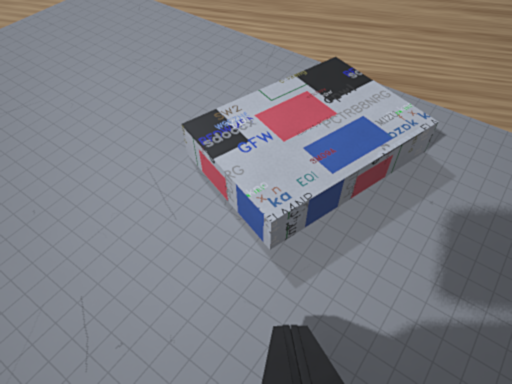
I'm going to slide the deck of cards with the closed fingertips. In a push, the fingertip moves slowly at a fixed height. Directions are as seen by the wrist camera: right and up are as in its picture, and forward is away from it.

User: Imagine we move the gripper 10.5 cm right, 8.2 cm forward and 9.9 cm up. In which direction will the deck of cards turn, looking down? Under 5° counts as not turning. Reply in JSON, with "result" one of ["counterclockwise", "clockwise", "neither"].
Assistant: {"result": "neither"}
